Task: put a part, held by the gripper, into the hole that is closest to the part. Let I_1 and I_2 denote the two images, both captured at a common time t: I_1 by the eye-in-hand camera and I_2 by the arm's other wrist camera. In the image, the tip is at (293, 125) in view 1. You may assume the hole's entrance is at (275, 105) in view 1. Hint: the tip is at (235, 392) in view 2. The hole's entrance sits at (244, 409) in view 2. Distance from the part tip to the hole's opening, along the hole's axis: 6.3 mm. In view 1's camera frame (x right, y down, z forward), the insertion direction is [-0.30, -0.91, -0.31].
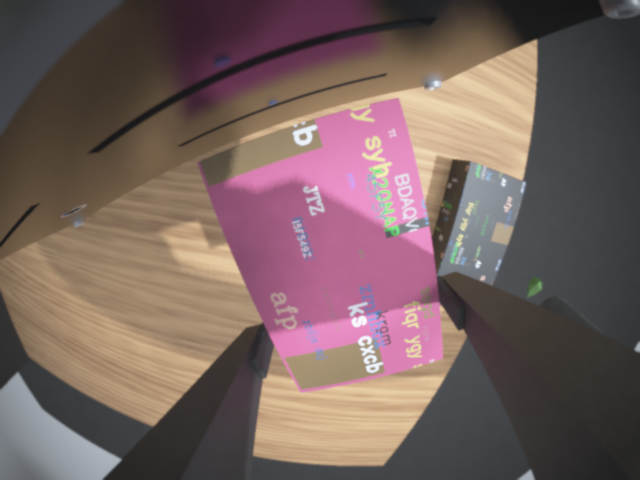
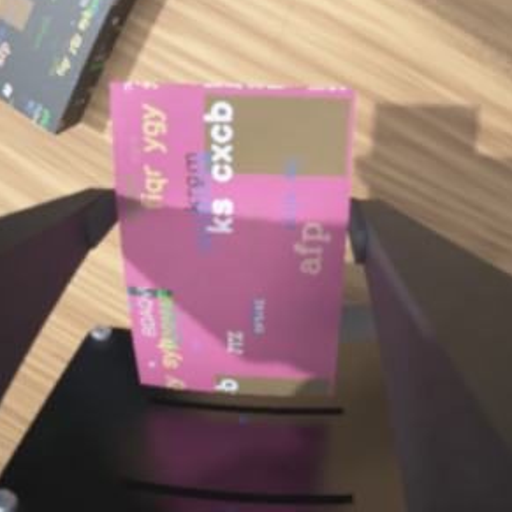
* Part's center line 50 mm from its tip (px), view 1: (347, 300)
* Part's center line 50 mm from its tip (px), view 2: (229, 239)
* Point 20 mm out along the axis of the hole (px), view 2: (242, 359)
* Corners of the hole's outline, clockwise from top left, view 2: (149, 395), (343, 407), (344, 415), (146, 403)
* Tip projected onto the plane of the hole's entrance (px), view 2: (236, 407)
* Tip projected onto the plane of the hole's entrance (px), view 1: (285, 102)
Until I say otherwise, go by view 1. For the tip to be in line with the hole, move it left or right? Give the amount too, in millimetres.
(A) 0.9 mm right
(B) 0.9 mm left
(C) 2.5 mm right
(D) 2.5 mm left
D
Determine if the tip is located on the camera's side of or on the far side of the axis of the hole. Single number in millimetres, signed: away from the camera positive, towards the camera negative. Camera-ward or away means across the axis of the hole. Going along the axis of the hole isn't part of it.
0.5
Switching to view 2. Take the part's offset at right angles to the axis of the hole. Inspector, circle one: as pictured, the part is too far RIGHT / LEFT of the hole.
Left
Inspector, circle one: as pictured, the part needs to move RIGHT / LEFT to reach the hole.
Right
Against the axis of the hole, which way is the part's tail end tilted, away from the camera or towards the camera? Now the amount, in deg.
0°
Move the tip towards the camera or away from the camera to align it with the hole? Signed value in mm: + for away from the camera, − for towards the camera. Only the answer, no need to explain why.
-1.0
